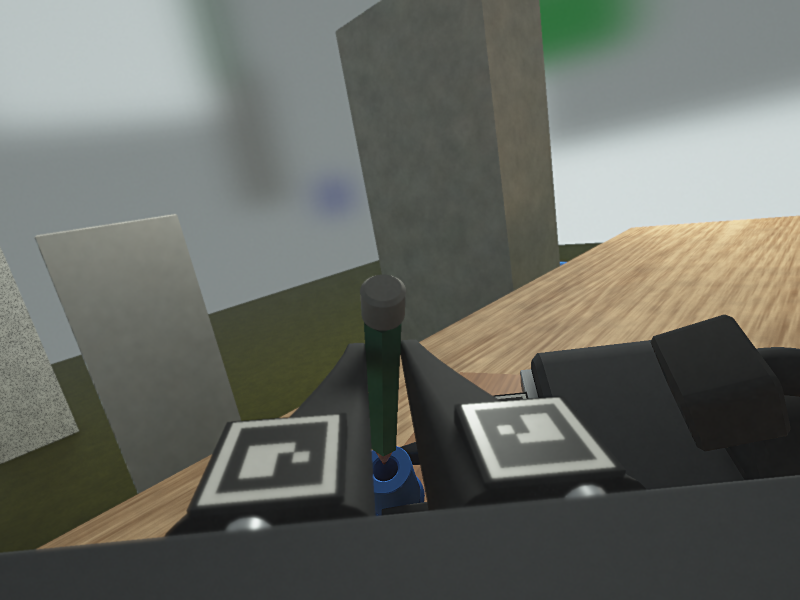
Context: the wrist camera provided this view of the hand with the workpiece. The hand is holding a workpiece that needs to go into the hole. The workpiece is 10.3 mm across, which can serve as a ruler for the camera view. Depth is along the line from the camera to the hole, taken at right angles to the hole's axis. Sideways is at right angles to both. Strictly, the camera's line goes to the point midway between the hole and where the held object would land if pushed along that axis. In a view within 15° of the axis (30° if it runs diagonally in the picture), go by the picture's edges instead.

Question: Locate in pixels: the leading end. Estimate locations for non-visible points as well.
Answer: [384, 463]

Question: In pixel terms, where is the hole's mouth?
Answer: [384, 468]

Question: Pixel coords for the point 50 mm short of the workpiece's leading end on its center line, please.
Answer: [383, 399]

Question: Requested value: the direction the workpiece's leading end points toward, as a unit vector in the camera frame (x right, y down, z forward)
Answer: [-0.02, 0.66, 0.75]

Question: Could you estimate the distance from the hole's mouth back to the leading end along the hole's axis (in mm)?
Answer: 11.7 mm

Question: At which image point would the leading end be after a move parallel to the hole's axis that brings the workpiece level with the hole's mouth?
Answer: [390, 478]

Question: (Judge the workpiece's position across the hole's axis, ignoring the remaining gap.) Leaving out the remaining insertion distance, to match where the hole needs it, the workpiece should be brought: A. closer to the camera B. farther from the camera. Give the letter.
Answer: B

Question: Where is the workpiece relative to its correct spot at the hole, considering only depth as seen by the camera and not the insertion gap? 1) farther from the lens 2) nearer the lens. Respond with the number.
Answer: 2

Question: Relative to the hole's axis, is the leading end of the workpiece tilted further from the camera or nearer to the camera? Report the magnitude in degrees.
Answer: Further, 14°

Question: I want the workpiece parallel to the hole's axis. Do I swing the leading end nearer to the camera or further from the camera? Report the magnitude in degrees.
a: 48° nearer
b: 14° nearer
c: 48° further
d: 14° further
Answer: b
